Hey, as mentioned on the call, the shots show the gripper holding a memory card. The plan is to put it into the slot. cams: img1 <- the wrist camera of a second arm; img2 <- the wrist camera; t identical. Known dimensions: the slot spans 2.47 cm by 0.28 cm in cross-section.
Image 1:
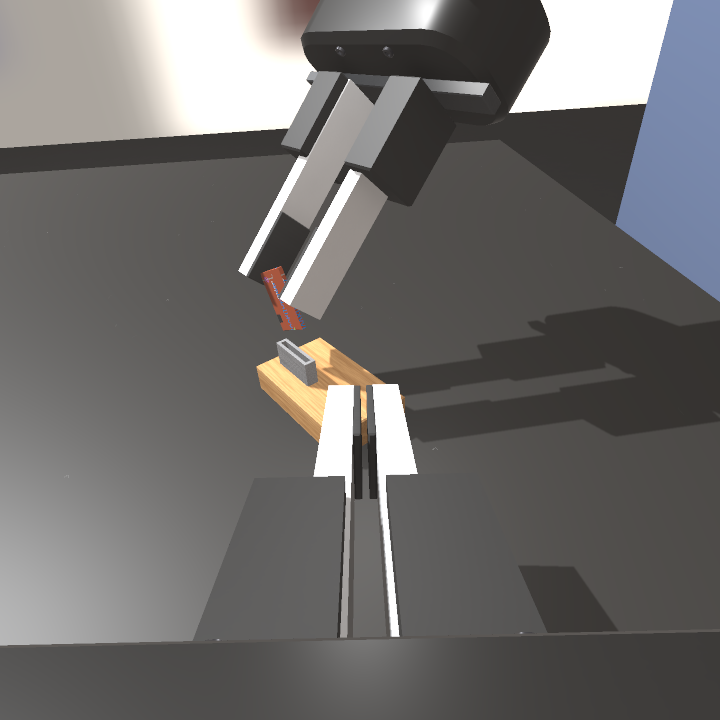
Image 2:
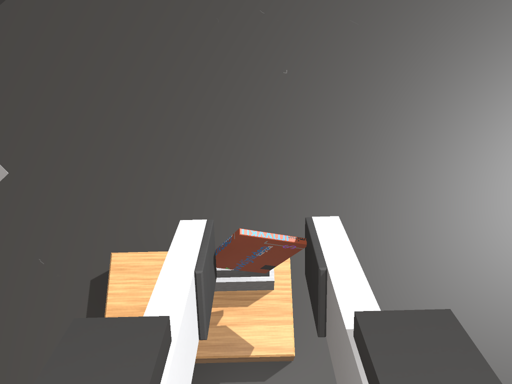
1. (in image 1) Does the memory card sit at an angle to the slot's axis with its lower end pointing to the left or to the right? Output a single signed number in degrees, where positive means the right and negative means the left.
+13
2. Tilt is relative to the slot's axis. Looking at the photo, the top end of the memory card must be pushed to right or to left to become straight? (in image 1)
right
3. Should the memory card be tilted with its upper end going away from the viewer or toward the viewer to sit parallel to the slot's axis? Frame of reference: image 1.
Toward
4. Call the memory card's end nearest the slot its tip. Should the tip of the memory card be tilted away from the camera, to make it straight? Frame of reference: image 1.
Yes
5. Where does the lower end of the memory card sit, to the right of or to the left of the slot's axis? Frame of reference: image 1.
Right
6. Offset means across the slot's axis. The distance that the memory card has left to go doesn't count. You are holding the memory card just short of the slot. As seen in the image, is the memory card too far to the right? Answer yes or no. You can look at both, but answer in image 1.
Yes
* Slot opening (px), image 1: (295, 351)
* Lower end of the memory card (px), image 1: (294, 329)
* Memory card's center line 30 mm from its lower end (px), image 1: (271, 273)
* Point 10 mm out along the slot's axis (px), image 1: (292, 335)
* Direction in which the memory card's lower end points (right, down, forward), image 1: [0.34, 0.91, 0.25]
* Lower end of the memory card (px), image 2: (235, 267)
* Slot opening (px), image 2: (237, 273)
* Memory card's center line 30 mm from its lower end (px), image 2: (272, 238)
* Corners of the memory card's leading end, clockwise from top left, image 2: (203, 260), (265, 268), (265, 273), (203, 266)
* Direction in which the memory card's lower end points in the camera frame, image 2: [-0.42, 0.41, 0.81]
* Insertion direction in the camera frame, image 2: [0.02, 0.42, 0.91]
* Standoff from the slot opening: 13.0 mm
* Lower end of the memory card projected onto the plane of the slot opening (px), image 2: (236, 277)
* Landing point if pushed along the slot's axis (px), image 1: (297, 350)
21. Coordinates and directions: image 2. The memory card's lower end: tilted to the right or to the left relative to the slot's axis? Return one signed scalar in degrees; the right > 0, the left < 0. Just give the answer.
-26
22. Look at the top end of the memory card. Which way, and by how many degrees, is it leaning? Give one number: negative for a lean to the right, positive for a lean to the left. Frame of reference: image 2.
-26°
